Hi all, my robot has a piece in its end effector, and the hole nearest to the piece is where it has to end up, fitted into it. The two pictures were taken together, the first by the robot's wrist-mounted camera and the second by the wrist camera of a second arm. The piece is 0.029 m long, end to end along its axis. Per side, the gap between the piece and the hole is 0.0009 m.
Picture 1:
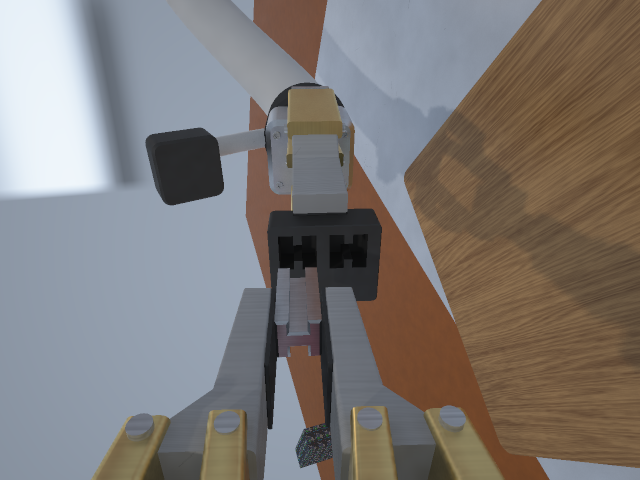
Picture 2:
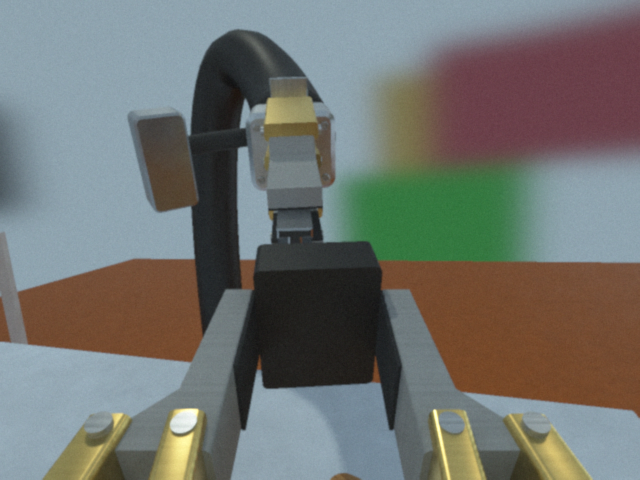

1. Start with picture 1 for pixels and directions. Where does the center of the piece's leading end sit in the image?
(298, 283)
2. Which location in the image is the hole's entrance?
(297, 253)
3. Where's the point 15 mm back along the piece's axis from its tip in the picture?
(298, 309)
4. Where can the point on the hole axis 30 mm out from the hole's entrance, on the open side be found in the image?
(298, 298)
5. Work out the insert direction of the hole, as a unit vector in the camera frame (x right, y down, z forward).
[-0.05, -0.46, 0.88]
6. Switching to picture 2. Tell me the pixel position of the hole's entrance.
(294, 274)
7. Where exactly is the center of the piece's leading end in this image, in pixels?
(295, 245)
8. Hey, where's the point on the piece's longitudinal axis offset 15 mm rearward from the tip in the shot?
(294, 227)
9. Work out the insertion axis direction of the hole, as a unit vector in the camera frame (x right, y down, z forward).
[0.07, 0.46, -0.89]
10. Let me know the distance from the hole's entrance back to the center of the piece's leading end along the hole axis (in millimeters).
20.1
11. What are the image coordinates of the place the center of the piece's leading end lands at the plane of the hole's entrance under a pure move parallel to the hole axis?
(296, 274)
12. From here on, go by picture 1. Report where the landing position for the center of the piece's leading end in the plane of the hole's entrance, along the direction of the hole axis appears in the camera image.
(297, 254)
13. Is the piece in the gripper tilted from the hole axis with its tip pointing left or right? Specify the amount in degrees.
0 degrees
